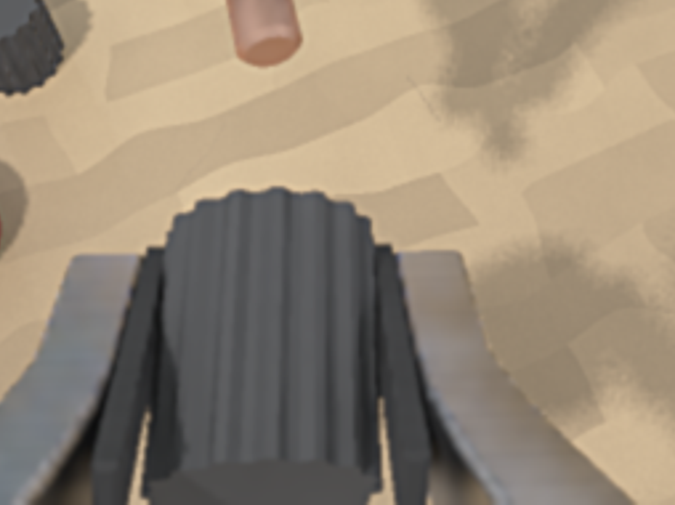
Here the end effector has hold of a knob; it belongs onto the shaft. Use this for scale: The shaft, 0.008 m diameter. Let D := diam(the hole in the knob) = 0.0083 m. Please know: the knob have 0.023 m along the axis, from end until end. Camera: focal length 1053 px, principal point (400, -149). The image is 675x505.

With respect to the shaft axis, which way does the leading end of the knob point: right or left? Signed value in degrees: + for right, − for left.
12
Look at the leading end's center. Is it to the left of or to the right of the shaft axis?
Left
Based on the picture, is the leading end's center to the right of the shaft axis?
No
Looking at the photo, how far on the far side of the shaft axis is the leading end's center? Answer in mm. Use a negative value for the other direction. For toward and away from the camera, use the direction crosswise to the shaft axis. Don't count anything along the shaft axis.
-0.4
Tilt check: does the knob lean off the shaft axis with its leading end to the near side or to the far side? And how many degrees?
2° to the far side
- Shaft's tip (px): (270, 52)
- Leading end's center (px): (271, 234)
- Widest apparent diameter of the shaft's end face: 53 px
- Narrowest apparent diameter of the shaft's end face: 29 px
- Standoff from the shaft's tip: 21.7 mm
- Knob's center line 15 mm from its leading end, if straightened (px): (301, 387)
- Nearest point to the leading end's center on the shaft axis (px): (309, 226)
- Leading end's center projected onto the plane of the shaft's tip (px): (236, 58)
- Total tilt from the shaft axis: 12°
